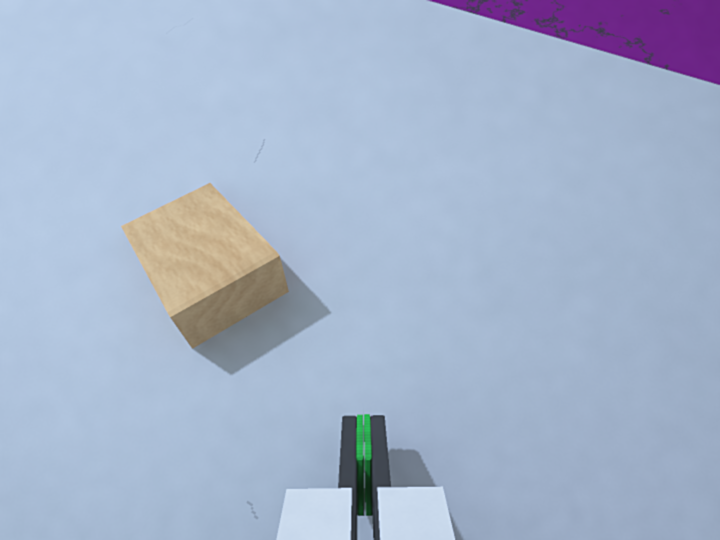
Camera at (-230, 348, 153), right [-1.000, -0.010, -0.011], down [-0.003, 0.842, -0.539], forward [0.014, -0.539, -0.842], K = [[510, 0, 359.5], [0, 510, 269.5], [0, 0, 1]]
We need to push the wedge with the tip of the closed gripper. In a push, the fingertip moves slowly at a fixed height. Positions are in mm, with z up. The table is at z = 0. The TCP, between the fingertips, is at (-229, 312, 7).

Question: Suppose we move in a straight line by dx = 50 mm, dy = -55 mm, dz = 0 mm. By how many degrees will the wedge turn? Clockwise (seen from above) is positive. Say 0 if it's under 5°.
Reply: 0
